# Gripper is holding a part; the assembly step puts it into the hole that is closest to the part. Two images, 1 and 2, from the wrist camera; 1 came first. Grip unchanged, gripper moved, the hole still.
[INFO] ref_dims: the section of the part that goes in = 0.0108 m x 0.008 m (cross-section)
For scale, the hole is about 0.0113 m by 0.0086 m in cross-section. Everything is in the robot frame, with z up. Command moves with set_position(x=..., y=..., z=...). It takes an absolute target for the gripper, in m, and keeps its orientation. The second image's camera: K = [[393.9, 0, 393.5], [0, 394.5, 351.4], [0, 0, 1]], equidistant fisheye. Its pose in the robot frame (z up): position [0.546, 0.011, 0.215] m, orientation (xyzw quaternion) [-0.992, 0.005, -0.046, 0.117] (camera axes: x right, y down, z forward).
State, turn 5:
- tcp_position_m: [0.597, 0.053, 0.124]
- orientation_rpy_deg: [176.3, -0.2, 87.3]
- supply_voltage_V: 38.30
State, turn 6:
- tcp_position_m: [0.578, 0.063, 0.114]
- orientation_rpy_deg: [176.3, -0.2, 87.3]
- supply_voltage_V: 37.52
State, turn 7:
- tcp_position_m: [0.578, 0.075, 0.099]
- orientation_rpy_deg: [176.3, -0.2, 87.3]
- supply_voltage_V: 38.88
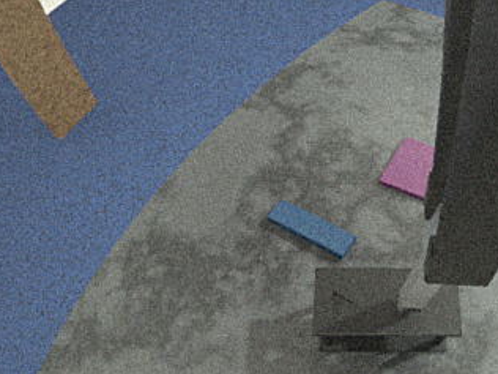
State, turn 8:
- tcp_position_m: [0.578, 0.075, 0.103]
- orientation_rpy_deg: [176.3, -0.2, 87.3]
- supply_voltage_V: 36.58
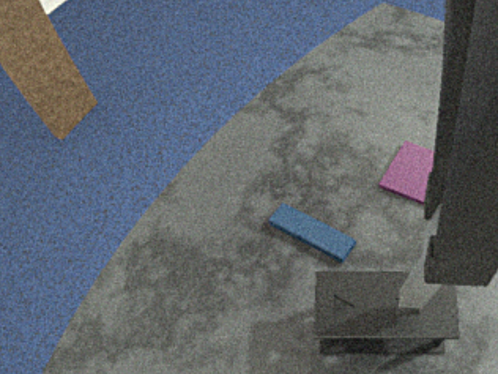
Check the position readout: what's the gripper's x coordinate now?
0.578 m

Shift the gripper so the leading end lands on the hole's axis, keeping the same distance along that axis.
set_position(x=0.578, y=0.075, z=0.103)
